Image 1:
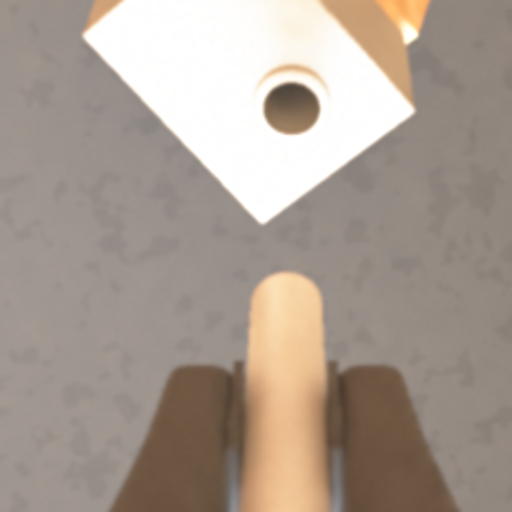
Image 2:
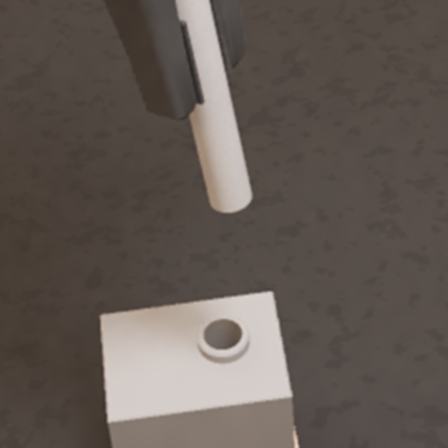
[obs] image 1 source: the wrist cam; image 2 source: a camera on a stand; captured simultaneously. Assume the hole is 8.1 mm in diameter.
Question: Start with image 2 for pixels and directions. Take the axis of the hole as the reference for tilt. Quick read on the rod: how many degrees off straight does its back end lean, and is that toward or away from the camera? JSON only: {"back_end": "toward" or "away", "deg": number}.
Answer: {"back_end": "away", "deg": 5}

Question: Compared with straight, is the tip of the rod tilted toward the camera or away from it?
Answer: The tip is tilted 5° toward the camera.

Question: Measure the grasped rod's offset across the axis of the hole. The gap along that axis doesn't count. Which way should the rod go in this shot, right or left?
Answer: It should go left.

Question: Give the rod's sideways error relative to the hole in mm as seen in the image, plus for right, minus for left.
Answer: +4.1 mm

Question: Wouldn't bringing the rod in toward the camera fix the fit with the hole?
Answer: No

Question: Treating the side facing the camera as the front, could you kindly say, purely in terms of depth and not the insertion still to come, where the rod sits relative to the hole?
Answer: In front of it

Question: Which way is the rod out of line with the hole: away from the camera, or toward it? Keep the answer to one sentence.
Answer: It is out of line toward the camera.

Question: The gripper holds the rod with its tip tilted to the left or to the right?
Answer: The tip is tilted to the right.

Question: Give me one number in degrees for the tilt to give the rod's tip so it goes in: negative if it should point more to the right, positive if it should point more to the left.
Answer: +6°

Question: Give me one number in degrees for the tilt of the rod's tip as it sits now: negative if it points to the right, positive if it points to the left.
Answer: -6°
